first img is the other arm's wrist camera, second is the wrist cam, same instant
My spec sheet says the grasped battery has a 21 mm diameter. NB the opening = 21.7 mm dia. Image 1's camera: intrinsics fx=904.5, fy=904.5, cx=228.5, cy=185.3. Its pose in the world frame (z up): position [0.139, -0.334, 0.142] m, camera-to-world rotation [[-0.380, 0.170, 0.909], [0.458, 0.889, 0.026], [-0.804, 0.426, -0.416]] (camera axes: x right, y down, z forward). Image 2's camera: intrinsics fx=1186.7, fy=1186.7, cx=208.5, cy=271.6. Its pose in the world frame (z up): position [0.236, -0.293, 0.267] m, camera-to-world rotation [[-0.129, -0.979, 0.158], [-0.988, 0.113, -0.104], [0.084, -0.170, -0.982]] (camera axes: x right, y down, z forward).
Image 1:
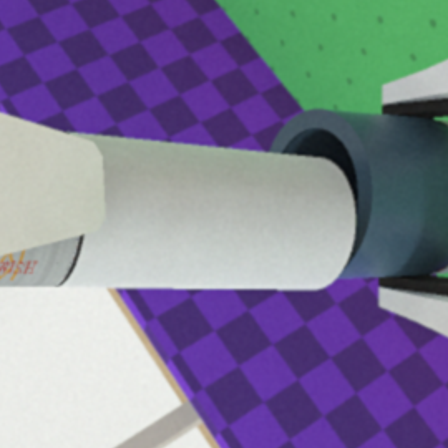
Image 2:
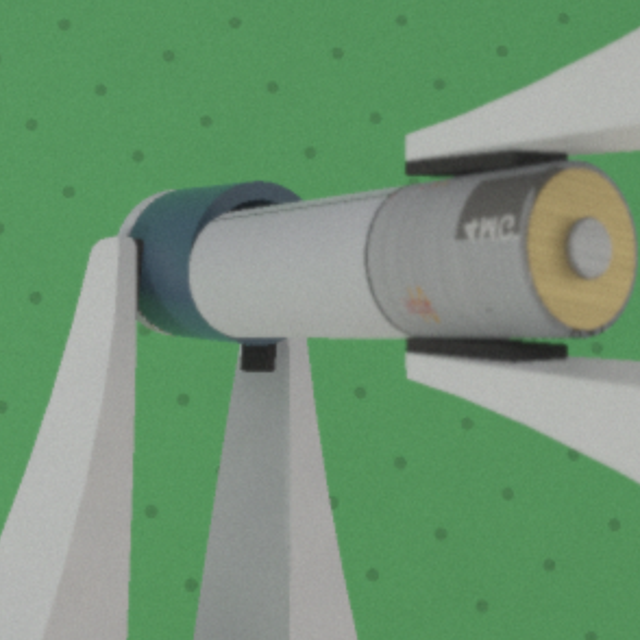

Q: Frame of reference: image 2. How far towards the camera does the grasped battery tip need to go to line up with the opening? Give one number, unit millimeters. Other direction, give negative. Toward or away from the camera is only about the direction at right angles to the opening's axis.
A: -5
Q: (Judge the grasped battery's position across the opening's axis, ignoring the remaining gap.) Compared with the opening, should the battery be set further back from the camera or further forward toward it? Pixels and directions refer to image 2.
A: Further back
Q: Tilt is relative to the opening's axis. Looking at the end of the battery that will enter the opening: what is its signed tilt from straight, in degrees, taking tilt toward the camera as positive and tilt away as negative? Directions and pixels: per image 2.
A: 3.0°
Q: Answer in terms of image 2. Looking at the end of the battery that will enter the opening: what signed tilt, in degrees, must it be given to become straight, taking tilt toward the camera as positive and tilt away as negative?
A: -3.0°
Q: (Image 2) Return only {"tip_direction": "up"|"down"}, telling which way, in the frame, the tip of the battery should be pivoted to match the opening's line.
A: {"tip_direction": "up"}
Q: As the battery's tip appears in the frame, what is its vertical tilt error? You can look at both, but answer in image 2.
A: Tip tilted down
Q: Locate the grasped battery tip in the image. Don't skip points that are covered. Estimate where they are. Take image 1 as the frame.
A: (315,223)
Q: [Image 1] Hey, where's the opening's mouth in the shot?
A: (312,194)
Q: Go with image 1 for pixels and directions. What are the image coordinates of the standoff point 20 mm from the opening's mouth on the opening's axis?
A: (210,192)
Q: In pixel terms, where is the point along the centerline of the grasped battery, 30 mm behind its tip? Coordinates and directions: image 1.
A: (146,214)
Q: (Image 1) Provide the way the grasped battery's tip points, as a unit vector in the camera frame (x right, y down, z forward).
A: [0.85, 0.07, 0.52]
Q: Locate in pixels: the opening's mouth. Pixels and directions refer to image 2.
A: (261,263)
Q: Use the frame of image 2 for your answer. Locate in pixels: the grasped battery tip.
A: (240,274)
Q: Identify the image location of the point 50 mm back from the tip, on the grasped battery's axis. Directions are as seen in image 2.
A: (459,258)
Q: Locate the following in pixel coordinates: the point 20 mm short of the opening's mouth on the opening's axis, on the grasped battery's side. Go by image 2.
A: (331,263)
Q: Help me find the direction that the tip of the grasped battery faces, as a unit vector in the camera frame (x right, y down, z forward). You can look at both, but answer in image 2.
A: [-0.55, 0.05, 0.83]
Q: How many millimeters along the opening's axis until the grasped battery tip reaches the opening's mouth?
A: 2 mm
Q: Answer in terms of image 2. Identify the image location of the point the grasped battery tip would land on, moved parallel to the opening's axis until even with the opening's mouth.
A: (236,274)
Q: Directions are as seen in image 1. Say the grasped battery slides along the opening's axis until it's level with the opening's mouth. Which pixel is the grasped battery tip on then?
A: (322,223)
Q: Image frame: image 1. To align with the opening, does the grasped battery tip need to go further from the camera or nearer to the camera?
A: Further
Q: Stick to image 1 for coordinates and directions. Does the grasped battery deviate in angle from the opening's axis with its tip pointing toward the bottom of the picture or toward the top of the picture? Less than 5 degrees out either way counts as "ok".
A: ok
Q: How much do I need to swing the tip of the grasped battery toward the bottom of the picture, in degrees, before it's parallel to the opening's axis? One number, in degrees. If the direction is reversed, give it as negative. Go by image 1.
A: -2.7
